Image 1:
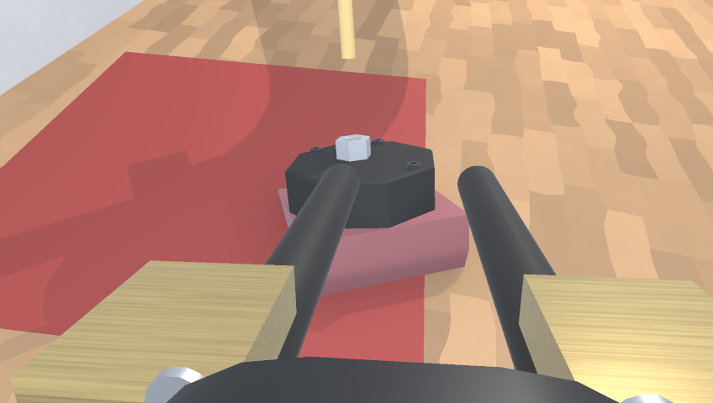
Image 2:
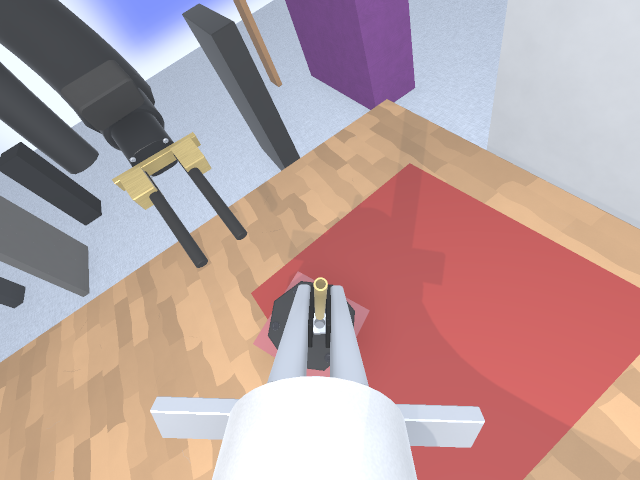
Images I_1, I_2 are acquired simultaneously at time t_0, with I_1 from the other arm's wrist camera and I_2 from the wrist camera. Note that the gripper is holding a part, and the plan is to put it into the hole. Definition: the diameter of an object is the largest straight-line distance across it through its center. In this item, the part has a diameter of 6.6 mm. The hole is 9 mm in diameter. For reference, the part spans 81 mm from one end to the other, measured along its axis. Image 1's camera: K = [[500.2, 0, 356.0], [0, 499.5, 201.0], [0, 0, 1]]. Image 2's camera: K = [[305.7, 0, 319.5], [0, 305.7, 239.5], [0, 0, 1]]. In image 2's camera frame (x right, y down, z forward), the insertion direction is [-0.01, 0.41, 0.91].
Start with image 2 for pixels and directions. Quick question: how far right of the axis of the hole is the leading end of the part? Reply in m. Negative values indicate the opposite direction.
-0.0001

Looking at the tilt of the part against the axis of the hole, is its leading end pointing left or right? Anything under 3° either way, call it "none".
none
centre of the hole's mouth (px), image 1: (352, 138)
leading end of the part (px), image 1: (348, 58)
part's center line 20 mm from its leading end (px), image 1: (345, 13)
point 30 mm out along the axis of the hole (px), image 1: (348, 78)
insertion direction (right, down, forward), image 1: [0.06, 0.93, 0.35]
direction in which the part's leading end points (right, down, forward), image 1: [0.06, 0.93, 0.35]
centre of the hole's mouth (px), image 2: (319, 322)
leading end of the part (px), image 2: (319, 315)
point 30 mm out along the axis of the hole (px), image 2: (319, 316)
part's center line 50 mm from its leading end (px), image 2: (320, 299)
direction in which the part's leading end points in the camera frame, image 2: [-0.01, 0.41, 0.91]
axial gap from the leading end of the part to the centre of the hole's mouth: 0.0395 m
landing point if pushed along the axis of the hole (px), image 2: (319, 323)
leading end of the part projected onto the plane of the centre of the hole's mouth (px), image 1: (354, 138)
